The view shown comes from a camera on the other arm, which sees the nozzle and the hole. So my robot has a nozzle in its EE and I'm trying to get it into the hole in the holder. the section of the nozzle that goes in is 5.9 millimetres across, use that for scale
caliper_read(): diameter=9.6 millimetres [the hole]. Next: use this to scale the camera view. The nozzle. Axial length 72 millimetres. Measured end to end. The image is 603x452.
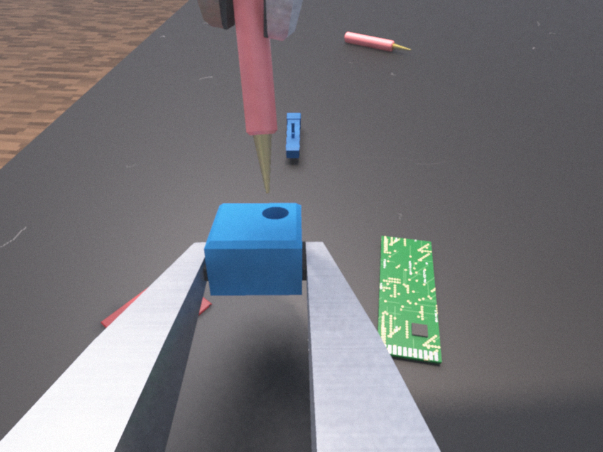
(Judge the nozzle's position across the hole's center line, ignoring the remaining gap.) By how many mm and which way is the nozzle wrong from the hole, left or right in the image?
2.3 mm left
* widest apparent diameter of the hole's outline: 27 px
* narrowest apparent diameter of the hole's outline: 13 px
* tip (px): [267, 192]
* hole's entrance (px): [275, 212]
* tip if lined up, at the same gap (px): [274, 185]
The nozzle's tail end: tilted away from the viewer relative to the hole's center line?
yes
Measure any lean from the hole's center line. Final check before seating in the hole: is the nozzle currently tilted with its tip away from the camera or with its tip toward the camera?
It is tilted with its tip 17° toward the camera.
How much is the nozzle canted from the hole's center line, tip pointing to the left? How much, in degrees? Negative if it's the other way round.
-3
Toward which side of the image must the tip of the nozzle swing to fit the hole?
Left
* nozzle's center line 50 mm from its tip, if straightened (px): [259, 21]
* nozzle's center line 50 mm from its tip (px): [252, 27]
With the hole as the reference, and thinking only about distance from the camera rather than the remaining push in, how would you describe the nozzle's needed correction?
Further from the camera
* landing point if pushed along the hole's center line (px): [269, 221]
